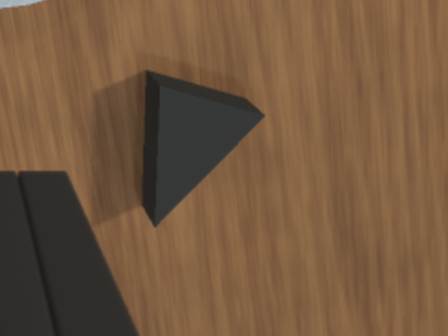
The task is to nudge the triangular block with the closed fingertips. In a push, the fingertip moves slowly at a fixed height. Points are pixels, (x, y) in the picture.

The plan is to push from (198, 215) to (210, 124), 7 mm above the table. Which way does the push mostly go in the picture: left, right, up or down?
up

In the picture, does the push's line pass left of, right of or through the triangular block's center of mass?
Right of it

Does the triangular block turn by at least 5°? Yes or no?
Yes
